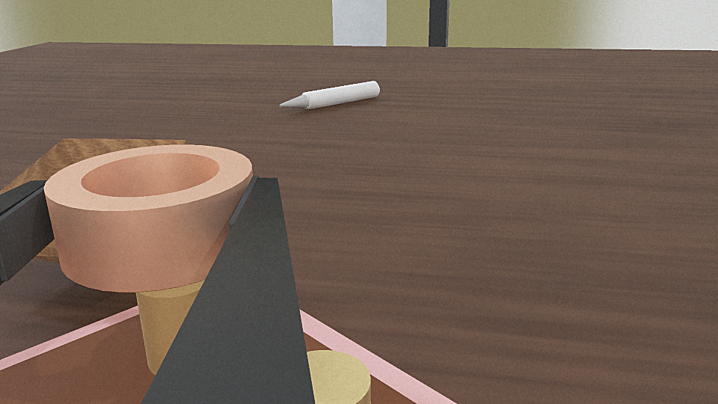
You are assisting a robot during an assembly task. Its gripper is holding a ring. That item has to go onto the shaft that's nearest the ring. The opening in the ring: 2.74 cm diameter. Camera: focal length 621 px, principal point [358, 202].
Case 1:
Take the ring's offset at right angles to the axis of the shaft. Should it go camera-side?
No.

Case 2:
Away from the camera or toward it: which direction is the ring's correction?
Away from the camera.

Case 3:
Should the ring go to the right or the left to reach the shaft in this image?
The right

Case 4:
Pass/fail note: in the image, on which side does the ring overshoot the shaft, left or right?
Left

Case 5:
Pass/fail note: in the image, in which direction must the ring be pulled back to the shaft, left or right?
Right
